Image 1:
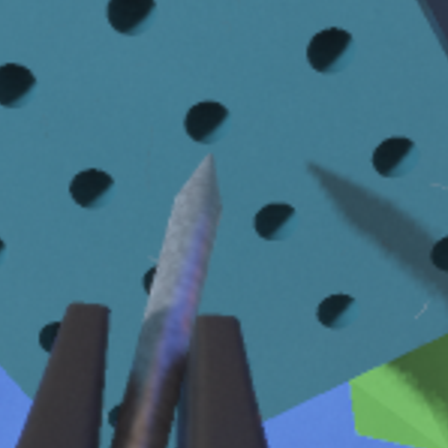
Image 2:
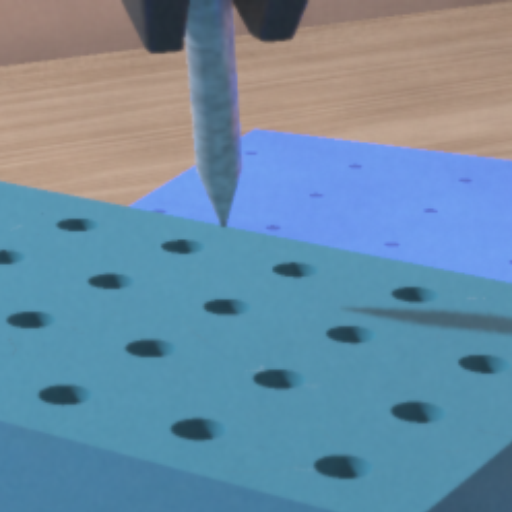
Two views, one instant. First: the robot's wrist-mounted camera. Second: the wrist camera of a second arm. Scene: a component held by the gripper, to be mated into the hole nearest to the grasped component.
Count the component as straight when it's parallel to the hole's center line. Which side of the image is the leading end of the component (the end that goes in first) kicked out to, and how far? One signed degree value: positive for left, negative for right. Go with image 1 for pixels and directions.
-14°
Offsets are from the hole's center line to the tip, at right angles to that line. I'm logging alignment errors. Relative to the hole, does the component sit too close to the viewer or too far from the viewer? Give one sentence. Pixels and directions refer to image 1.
It sits too close to the viewer.
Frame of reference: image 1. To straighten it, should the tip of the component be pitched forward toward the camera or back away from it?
The tip should be pitched back away from the camera.
